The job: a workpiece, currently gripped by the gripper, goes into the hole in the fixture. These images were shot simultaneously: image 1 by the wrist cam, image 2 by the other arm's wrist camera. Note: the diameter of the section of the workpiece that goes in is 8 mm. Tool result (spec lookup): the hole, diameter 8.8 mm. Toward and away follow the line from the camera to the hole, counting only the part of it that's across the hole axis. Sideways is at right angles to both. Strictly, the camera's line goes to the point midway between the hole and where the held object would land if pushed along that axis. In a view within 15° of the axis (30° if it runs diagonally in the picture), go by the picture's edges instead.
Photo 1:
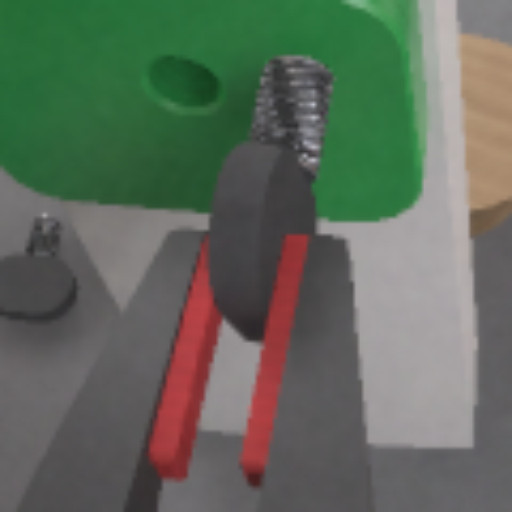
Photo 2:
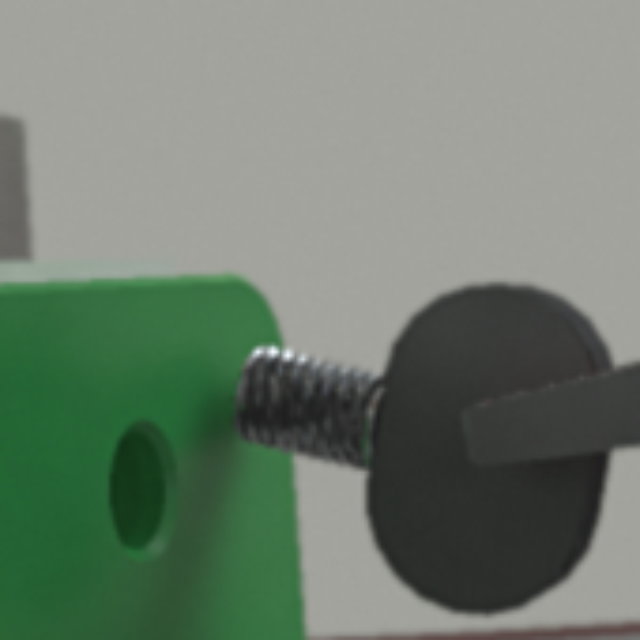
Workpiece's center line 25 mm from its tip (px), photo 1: (260, 292)
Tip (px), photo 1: (299, 71)
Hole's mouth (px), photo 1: (182, 87)

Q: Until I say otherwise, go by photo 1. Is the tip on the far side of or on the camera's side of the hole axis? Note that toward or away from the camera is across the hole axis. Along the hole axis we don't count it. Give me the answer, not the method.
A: Camera's side
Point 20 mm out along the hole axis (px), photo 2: (403, 486)
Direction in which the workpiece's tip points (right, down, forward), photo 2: [-0.88, -0.17, 0.43]
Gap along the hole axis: 1.9 mm
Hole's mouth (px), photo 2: (145, 490)
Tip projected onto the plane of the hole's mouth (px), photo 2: (232, 395)
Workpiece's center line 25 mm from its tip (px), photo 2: (548, 462)

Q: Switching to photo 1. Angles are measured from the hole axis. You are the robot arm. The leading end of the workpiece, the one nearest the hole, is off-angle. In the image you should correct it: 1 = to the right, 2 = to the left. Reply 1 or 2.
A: 1

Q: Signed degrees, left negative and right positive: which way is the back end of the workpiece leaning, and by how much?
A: +3°
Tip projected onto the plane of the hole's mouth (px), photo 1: (302, 58)
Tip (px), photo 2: (253, 394)

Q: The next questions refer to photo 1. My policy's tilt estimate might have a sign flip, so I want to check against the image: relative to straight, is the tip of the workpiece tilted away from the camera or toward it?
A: The tip is tilted toward the camera.

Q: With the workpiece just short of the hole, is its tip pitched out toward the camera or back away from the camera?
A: Out toward the camera
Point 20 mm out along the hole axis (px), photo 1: (139, 228)

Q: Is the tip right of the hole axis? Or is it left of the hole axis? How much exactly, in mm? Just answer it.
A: Right, 12.1 mm

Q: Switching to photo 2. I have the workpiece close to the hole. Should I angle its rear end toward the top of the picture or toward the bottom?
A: Top

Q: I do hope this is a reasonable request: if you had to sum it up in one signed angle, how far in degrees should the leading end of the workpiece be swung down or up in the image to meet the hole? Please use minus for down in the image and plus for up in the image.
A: -14°

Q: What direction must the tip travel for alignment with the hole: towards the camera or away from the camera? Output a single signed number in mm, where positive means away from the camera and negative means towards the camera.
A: -14.6
